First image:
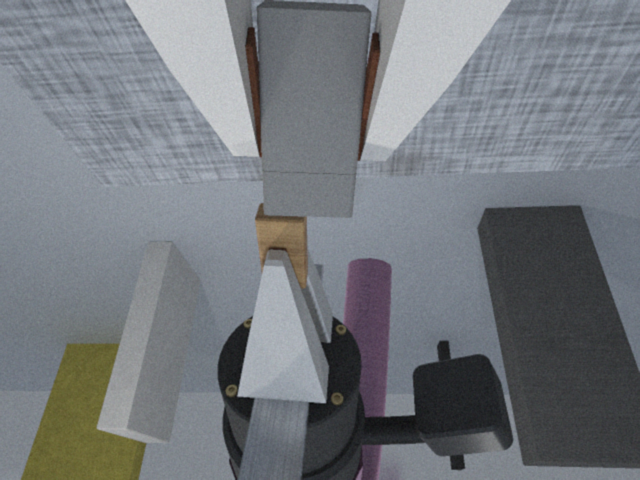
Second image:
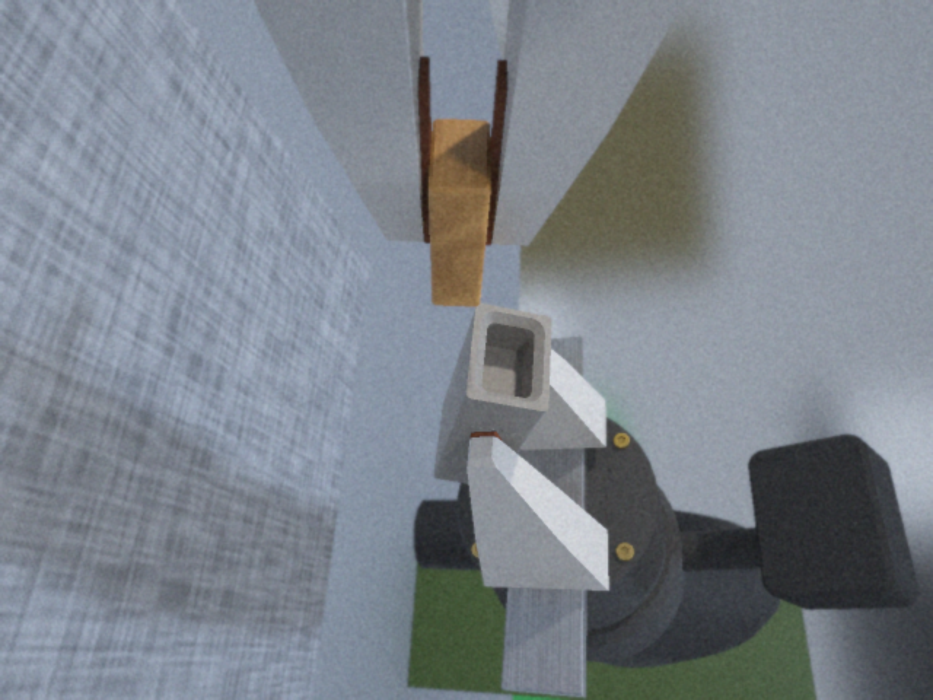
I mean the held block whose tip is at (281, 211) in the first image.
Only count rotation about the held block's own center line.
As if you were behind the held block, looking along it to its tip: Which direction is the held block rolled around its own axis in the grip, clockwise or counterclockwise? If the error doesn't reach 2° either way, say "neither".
neither
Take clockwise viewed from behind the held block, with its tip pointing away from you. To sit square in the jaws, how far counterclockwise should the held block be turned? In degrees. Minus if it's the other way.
0.0
